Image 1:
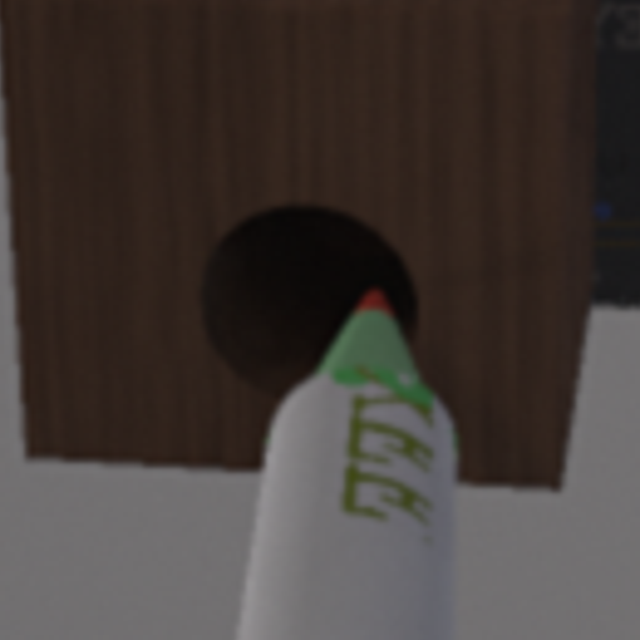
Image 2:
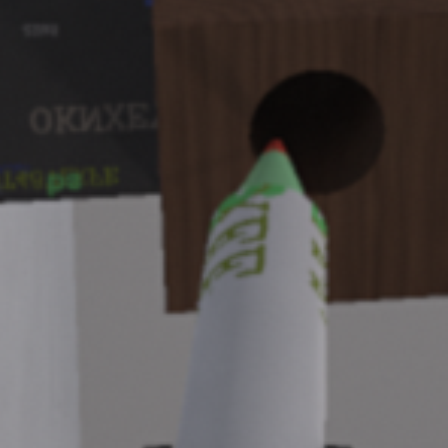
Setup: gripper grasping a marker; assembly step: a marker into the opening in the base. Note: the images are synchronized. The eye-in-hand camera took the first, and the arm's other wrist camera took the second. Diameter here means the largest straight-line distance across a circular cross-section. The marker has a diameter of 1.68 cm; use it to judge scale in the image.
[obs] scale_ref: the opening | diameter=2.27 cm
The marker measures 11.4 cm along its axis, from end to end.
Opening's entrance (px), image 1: (308, 306)
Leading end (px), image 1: (375, 298)
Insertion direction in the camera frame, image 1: [0.12, -0.31, 0.94]
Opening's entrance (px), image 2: (317, 133)
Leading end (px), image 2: (275, 144)
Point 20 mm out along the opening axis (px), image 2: (331, 189)
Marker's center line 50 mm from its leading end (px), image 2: (262, 306)
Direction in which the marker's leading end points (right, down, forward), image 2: [0.00, -0.32, 0.95]
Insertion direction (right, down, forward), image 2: [-0.12, -0.32, 0.94]
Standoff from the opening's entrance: 0 mm
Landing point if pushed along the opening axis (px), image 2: (275, 143)
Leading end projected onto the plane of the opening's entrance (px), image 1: (375, 297)
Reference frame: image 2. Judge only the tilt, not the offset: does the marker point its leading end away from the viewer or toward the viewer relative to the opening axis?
Away
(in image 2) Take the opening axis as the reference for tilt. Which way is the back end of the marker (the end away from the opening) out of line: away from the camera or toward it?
Toward it
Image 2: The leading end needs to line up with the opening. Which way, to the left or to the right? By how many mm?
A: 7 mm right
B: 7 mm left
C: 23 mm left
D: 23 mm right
A
